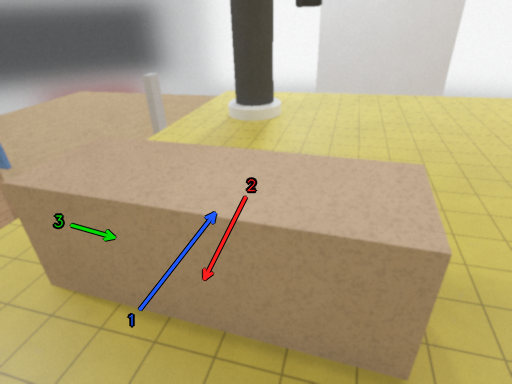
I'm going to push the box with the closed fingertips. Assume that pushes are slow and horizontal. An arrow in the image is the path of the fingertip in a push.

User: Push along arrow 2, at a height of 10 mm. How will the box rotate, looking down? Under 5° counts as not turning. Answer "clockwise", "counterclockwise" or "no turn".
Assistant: counterclockwise
